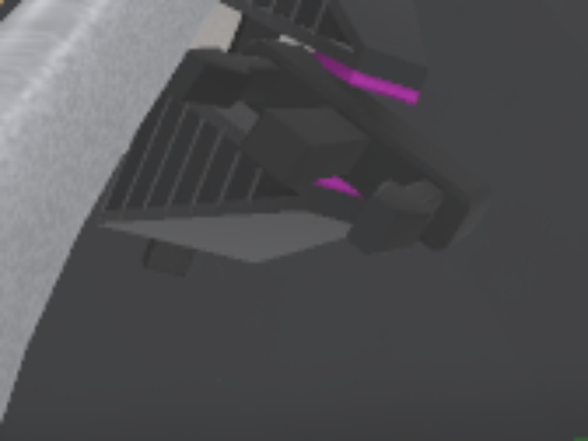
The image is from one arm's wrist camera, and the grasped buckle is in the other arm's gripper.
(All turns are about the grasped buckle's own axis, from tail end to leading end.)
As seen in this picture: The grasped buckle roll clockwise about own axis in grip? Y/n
Yes
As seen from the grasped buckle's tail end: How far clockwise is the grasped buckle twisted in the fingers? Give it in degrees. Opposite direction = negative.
-14
